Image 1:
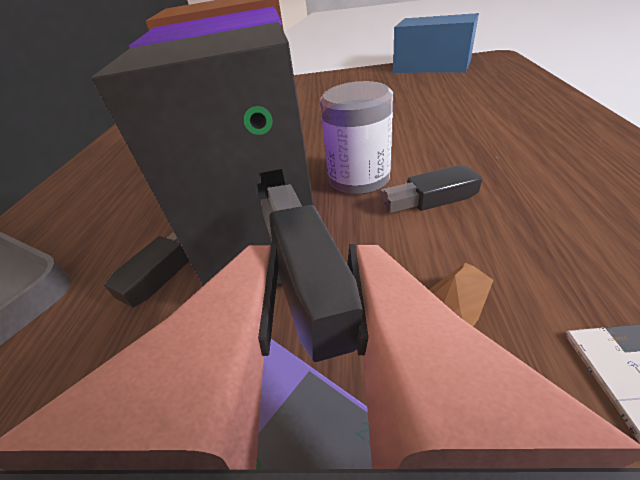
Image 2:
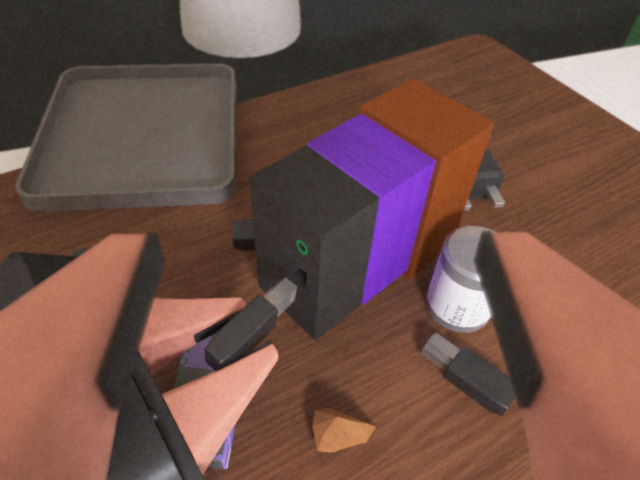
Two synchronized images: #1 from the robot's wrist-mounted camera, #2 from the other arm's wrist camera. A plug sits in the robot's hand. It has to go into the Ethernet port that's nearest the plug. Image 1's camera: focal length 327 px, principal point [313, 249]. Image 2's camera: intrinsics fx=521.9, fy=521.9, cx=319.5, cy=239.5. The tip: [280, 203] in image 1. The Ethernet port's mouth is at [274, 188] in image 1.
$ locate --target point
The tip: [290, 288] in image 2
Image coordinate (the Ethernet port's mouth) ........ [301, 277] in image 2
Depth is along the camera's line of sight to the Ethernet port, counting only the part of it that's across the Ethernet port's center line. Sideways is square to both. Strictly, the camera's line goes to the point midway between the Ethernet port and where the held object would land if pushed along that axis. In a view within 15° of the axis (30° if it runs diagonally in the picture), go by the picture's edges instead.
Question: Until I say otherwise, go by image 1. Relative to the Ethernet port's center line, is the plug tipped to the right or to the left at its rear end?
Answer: Right

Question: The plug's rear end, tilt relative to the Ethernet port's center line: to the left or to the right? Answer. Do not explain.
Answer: Right

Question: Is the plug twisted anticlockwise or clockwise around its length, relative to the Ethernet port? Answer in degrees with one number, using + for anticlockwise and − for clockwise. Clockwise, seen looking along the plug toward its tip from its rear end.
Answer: -7

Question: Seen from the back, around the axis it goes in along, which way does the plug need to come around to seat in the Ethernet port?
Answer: Counterclockwise
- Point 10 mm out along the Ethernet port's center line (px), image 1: [276, 207]
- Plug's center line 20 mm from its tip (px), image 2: [259, 318]
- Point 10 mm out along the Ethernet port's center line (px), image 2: [284, 289]
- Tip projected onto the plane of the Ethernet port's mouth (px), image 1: [278, 189]

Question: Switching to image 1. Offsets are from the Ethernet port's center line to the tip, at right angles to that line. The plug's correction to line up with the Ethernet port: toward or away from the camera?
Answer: Toward

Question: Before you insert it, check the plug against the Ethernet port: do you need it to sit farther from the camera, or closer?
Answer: Closer
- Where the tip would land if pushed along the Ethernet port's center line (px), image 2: [303, 279]
